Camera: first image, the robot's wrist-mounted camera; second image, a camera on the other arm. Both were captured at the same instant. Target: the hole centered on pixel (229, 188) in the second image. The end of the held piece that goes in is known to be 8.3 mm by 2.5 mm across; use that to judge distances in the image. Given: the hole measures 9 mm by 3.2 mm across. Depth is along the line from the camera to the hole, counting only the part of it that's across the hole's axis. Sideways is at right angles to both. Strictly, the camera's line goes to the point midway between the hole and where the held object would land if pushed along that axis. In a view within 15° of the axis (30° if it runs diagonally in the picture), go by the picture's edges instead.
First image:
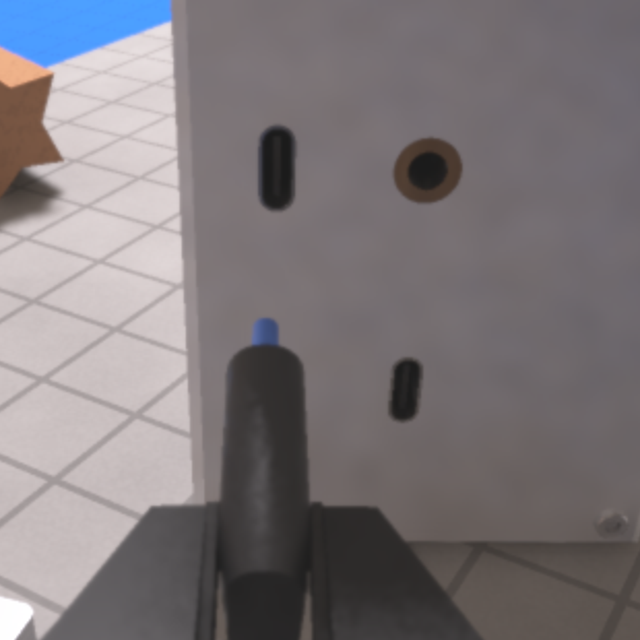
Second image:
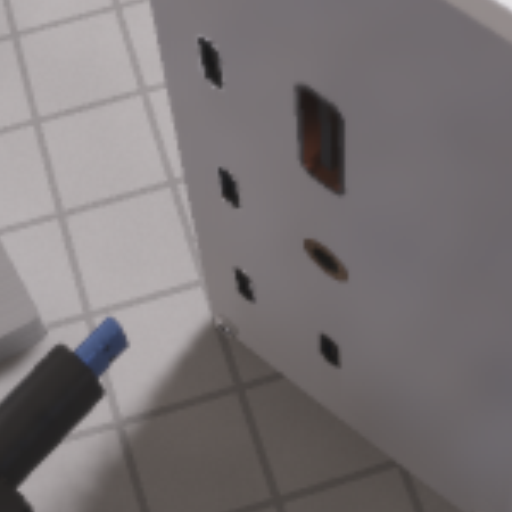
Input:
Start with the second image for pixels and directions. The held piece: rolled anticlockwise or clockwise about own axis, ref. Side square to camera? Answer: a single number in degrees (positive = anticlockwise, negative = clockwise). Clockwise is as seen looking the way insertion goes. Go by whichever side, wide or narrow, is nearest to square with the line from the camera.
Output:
+22.7

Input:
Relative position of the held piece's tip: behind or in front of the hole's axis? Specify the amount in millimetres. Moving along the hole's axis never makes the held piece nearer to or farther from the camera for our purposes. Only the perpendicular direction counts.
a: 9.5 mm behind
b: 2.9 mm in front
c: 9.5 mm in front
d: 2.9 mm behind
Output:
a

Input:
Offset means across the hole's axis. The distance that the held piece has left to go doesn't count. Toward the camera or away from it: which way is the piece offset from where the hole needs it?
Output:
Away

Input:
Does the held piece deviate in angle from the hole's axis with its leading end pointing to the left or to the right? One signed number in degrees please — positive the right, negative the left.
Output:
-1.2

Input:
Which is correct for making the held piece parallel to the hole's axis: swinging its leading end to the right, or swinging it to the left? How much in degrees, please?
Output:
1.2° right

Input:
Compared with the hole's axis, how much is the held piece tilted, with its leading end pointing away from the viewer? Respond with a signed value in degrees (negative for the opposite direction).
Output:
-2.8

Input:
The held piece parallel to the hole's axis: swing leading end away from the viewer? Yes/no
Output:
Yes

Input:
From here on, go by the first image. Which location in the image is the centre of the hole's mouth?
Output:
(277, 169)

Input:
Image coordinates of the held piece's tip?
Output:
(265, 352)

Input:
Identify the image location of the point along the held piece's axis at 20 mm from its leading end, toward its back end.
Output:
(264, 492)

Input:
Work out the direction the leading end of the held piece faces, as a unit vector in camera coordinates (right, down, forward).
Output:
[-0.01, -0.63, 0.78]

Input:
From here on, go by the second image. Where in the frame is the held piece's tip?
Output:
(119, 329)

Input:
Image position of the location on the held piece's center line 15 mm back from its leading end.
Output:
(40, 412)

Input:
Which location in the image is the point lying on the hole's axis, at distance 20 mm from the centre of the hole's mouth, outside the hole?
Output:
(122, 294)

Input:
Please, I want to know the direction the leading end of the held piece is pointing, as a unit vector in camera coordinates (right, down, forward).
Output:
[0.64, -0.66, 0.40]

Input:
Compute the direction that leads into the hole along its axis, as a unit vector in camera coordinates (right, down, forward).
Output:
[0.64, -0.63, 0.45]

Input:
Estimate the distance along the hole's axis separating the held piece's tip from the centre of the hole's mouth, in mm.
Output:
21.4

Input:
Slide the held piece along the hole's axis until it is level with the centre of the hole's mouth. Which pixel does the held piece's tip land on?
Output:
(229, 220)

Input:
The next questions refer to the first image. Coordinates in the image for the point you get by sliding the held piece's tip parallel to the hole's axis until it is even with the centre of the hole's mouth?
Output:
(266, 253)

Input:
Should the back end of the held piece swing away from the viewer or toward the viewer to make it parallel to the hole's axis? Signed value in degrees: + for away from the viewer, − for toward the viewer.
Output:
-3.1
